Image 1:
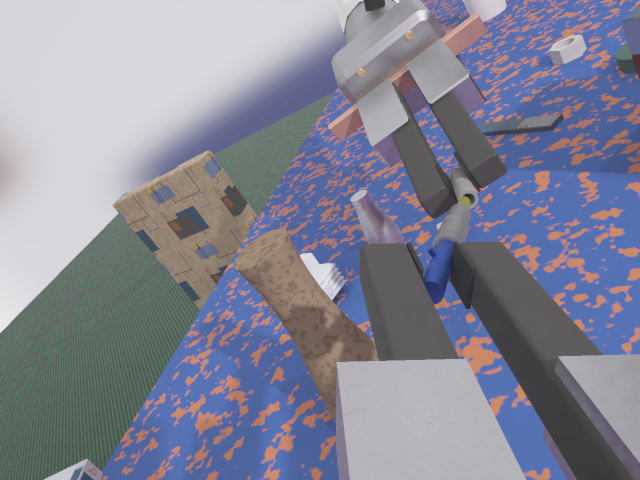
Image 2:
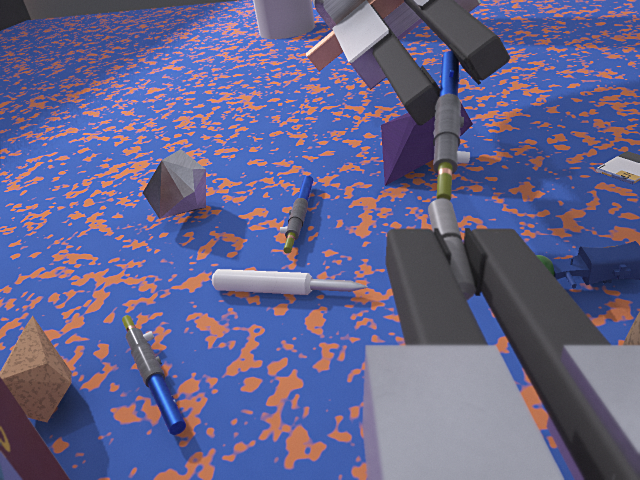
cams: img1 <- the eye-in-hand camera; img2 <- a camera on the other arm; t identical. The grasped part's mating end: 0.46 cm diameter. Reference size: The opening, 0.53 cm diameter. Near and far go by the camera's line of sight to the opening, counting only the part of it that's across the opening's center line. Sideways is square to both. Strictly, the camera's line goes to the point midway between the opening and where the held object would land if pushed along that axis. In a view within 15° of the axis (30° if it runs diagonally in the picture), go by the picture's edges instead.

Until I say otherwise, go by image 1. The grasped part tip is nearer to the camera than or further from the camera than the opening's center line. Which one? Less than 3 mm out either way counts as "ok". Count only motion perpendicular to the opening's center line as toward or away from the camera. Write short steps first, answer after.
Image 1: tip at (464, 201), opening at (468, 199)
Image 2: tip at (443, 198), opening at (440, 208)
Let g be the gap along the axis, d the offset away from image 1's camera, and s the offset to the right in image 1
s ≈ -1.7 mm
In image 1 it looks 0.2 mm out along the axis: 0.33 g + 0.94 d + 0.01 s = 0.2
In image 2 it looks 2.7 mm out along the axis: 0.66 g - 0.75 d + 0.08 s = 2.7
Solving: g = 3.3 mm, d = -0.9 mm
Final answer: ok
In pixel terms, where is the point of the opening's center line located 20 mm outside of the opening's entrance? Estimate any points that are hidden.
(475, 216)
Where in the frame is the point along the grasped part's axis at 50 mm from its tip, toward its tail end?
(446, 250)
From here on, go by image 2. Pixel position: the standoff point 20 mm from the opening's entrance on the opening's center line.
(430, 170)
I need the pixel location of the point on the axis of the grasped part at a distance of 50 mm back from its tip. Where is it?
(448, 102)
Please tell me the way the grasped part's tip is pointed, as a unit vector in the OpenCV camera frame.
[-0.18, 0.76, -0.62]
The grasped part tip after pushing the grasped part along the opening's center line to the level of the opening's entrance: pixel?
(445, 205)
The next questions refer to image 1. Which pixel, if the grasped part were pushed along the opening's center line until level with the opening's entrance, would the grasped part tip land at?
(463, 199)
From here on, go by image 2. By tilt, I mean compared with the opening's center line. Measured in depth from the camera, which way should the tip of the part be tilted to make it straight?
Toward the camera
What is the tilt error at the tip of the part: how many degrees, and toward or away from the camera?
4° away from the camera
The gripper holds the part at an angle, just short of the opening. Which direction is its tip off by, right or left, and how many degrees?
Left, 12 degrees
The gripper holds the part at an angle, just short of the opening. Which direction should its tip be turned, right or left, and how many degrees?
Right, 12 degrees
